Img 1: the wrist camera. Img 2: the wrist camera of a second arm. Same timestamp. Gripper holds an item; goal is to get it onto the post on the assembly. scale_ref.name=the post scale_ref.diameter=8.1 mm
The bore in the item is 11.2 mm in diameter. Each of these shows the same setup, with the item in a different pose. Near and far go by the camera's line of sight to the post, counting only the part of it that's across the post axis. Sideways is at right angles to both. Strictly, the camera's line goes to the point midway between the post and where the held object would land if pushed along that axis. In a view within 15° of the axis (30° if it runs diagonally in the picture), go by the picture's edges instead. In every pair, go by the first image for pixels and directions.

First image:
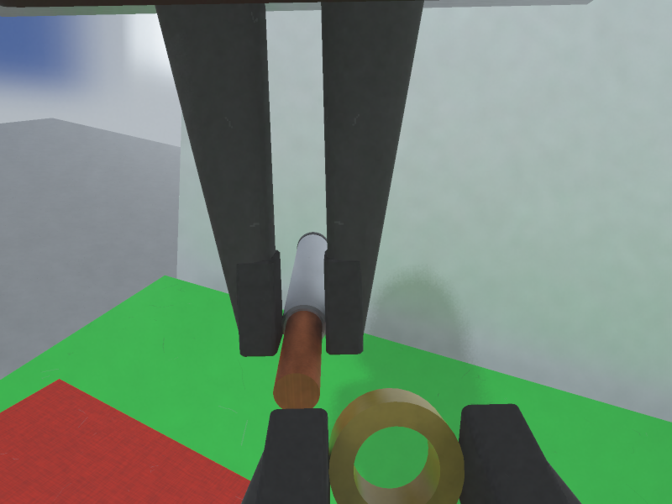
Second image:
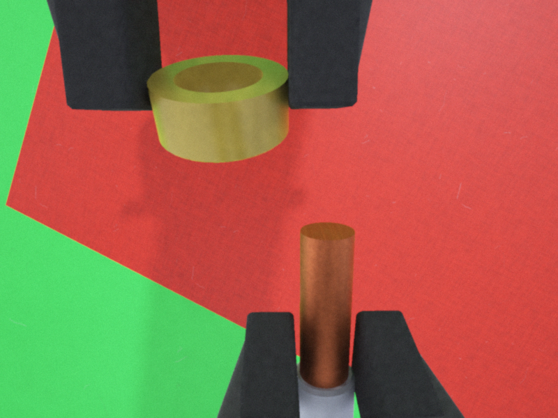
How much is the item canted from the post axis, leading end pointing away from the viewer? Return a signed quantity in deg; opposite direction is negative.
21
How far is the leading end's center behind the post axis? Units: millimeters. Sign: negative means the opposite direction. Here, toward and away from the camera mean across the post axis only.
-0.6

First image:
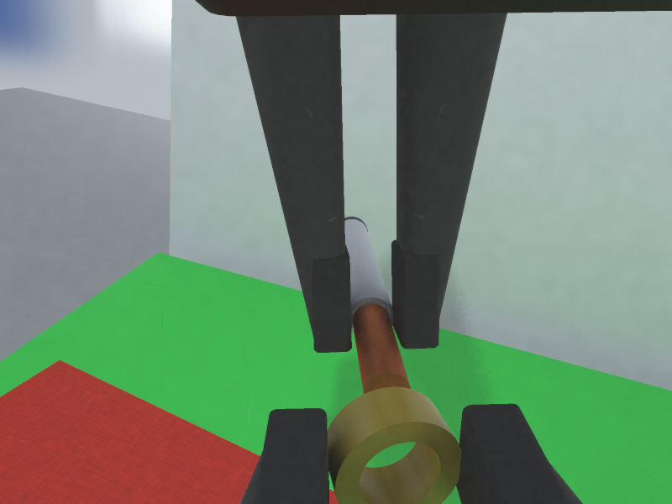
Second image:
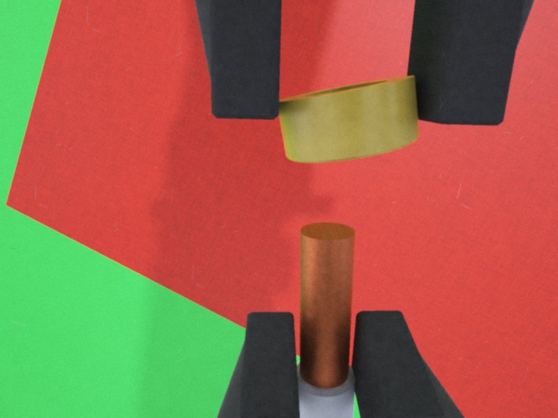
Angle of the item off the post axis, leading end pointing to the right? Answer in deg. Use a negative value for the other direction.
-10
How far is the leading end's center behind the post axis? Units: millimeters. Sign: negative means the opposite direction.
-2.8

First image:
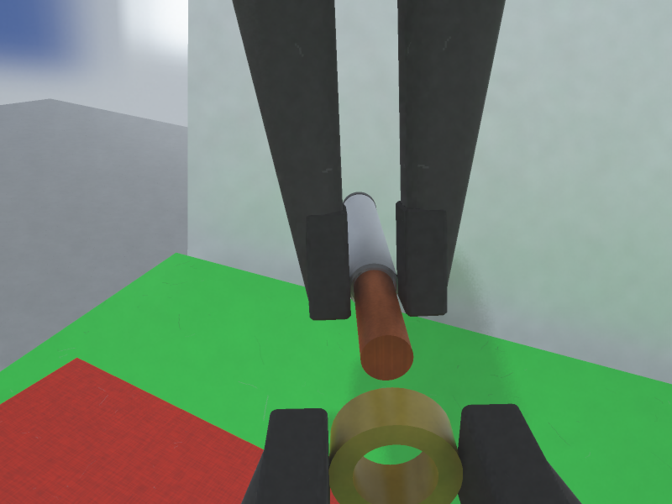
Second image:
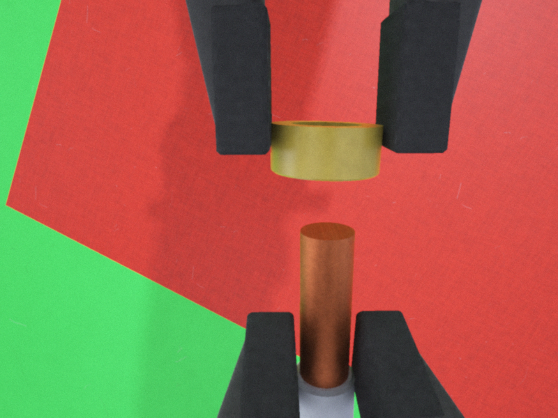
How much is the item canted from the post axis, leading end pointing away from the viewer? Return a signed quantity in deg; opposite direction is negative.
-1
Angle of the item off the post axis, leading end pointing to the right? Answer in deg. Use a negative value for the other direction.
2
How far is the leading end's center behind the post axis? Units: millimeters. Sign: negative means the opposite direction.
8.0

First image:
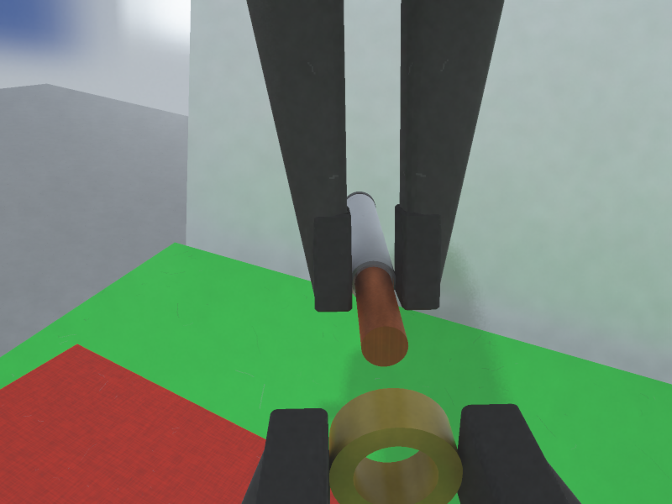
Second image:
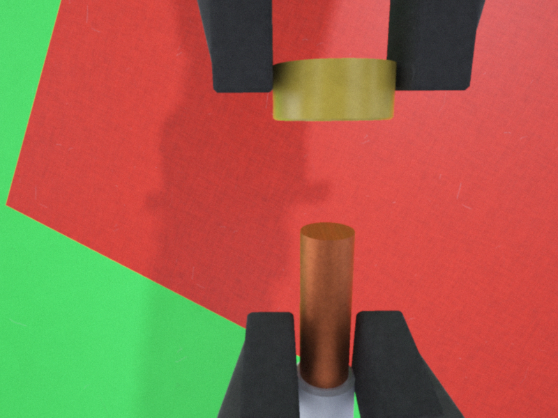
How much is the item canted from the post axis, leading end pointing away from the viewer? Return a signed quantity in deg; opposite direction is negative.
-2
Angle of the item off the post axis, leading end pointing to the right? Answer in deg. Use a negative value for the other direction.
0
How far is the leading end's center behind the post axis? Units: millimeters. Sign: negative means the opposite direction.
4.2

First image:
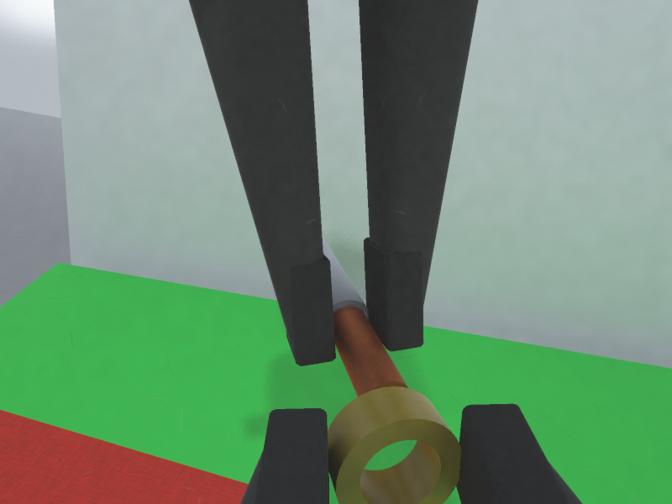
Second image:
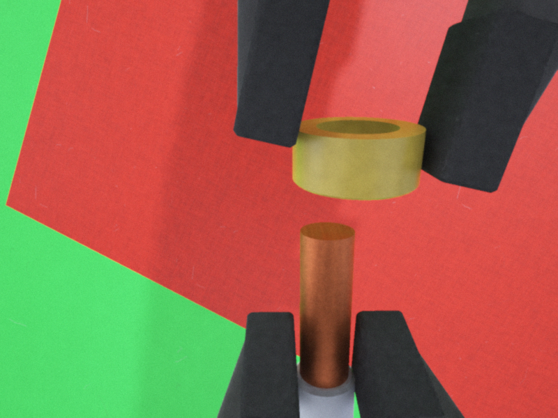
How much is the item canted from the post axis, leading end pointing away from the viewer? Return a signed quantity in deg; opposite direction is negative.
5
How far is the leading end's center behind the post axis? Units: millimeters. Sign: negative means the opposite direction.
-1.8
